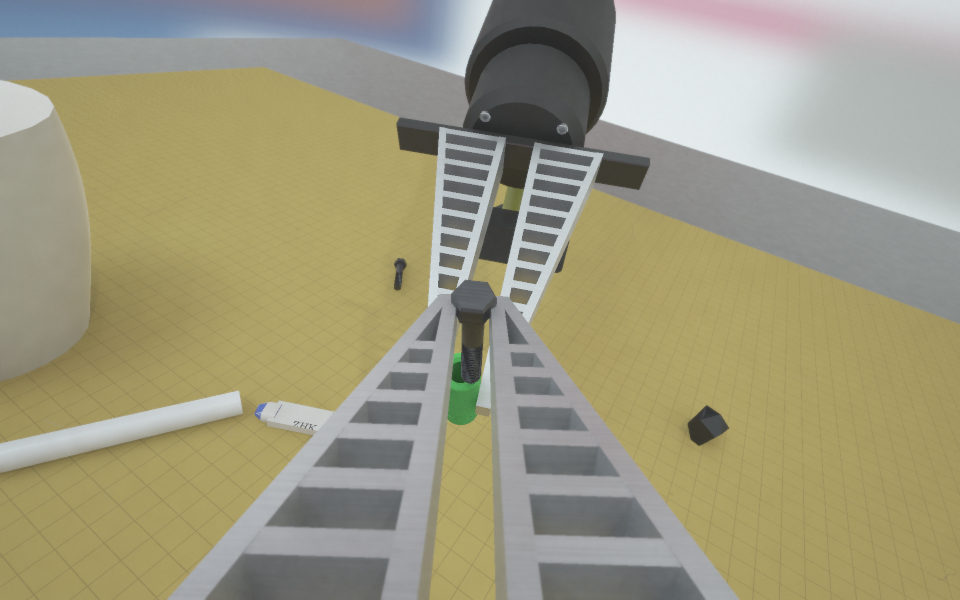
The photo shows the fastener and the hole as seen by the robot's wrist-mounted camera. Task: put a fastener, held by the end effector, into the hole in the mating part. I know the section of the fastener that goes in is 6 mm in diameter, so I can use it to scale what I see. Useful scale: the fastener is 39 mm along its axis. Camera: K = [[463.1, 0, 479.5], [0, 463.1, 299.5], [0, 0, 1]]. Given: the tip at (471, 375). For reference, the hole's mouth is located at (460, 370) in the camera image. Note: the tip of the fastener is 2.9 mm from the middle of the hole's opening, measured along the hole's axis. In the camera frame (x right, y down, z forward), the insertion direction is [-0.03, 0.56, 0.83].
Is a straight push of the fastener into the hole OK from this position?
Not yet. Tilt the fastener's rear end 3° nearer to the camera, pivoting on its tip. Shift the fastener 3.1 mm to the left and 2.8 mm further from the camera. Then slide it straight in.
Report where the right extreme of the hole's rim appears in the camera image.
(472, 370)
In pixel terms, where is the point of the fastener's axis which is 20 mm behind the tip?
(472, 338)
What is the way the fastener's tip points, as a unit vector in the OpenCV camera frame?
[-0.03, 0.61, 0.79]
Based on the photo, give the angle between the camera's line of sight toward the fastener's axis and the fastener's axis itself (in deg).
28°
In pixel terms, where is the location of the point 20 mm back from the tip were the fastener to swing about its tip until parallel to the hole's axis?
(472, 342)
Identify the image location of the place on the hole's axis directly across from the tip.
(460, 366)
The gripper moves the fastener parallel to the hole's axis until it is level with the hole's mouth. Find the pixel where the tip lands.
(470, 379)
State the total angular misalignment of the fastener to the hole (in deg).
3°
